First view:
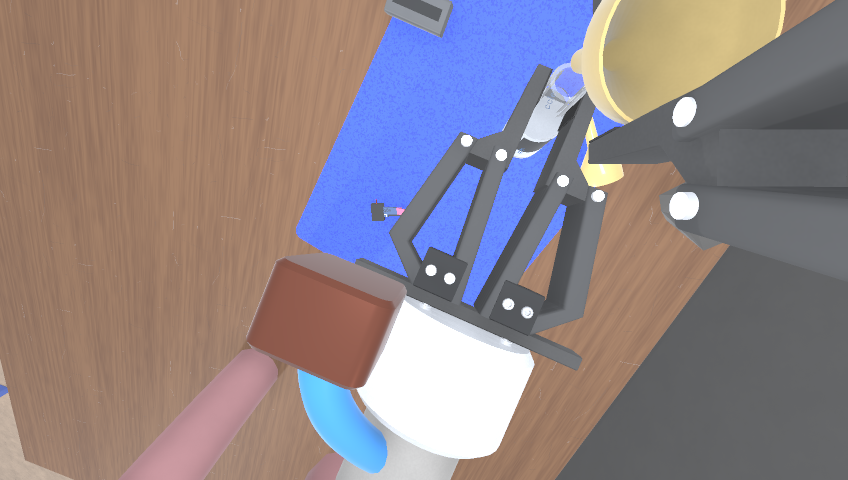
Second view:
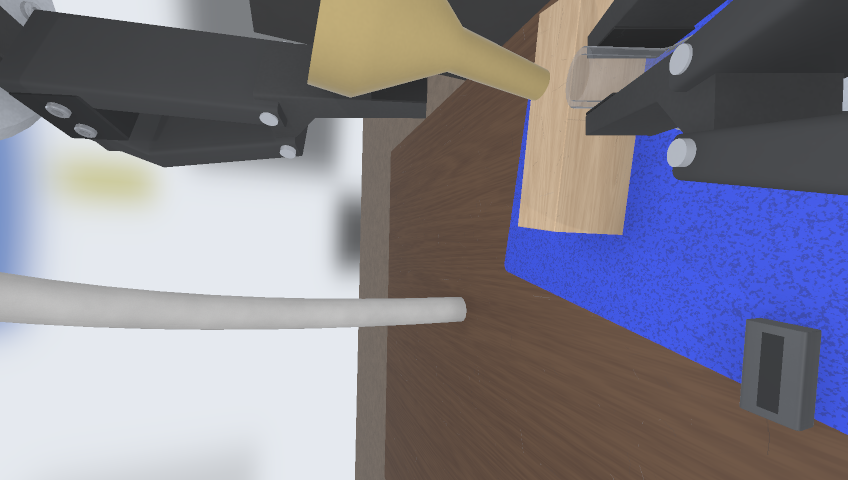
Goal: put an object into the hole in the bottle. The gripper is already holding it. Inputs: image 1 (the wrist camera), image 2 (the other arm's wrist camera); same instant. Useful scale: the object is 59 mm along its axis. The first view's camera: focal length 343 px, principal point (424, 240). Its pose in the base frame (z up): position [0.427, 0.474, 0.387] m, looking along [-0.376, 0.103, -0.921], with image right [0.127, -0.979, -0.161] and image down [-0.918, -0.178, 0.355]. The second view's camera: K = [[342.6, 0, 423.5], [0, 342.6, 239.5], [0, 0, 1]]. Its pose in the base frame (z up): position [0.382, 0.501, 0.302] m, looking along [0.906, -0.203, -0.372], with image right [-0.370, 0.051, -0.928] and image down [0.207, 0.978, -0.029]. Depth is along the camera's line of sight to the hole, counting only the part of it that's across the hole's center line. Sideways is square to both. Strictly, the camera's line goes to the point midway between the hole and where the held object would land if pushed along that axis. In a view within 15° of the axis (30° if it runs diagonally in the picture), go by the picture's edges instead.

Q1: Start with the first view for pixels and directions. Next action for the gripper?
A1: Swing the object's back end 22 degrees up in the image, pivoting on its tip. Shift the object 1.1 mm left and 3.7 mm down in the image. Then push it straight in.
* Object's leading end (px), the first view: (582, 61)
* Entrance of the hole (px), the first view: (569, 82)
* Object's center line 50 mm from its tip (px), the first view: (663, 46)
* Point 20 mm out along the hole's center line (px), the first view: (591, 57)
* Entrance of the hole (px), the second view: (578, 78)
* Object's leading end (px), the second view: (539, 85)
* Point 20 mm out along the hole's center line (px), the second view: (504, 76)
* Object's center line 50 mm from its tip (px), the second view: (362, 11)
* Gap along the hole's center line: 9.2 mm
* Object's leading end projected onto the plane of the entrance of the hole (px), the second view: (571, 86)
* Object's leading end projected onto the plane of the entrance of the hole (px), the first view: (572, 72)
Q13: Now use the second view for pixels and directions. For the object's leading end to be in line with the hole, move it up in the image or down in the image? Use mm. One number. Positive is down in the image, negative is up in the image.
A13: -2.0
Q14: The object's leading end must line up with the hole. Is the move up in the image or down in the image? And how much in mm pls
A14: Up, 2.0 mm
